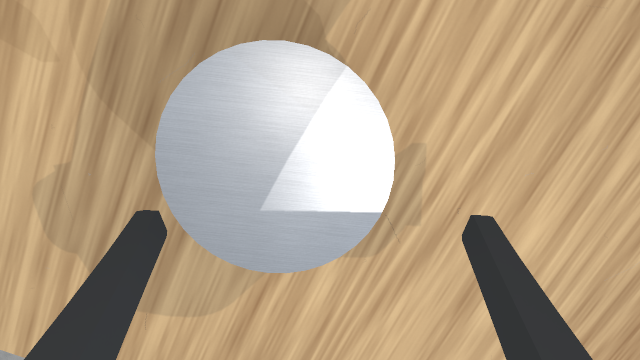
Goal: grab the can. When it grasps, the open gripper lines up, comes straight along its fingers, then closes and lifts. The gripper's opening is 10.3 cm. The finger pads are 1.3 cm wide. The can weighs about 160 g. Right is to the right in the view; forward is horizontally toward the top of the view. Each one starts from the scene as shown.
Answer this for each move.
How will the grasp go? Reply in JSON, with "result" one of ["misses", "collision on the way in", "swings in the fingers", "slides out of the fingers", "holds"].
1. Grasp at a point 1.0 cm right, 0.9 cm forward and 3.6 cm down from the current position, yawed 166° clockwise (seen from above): {"result": "collision on the way in"}
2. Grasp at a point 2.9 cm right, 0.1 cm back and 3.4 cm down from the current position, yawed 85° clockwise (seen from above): {"result": "collision on the way in"}
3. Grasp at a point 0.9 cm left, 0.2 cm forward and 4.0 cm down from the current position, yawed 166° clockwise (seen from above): {"result": "holds"}
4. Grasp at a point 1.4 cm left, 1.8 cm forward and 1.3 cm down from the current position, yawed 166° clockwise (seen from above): {"result": "holds"}
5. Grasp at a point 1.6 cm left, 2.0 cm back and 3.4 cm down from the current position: {"result": "slides out of the fingers"}
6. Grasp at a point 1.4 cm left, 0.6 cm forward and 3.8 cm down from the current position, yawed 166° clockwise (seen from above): {"result": "holds"}
